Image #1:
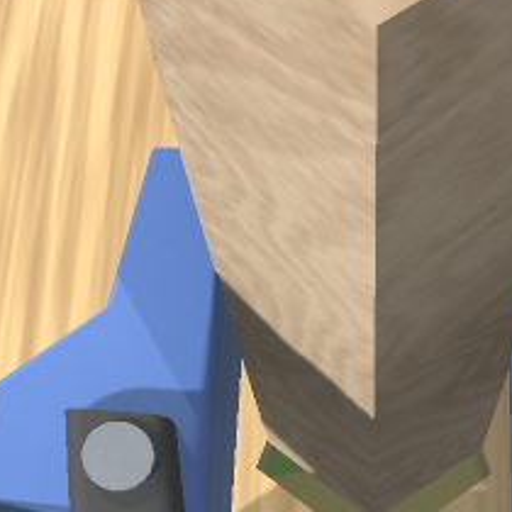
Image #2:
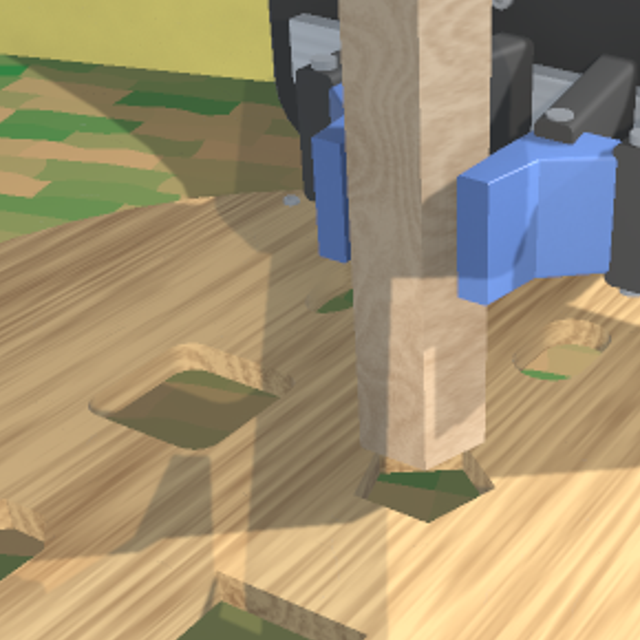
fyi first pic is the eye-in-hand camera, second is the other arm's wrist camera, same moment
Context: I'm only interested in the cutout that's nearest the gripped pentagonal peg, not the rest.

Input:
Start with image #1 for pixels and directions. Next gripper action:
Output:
It's lined up and straight, so guide it straight in.
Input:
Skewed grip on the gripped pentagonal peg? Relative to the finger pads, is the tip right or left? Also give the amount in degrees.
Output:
right, 0.2 deg
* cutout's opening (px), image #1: (374,436)
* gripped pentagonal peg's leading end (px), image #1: (376,413)
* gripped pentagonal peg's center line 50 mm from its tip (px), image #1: (378,248)
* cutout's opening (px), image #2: (424,477)
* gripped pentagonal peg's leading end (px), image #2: (422,432)
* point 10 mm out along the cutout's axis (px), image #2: (423,432)
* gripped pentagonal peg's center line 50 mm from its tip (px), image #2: (417,172)
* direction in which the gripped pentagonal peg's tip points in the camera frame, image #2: [-0.05, 0.83, 0.56]
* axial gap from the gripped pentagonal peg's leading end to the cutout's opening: 10.1 mm
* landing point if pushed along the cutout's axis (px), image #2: (422,478)
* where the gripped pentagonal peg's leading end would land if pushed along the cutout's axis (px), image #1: (375,434)
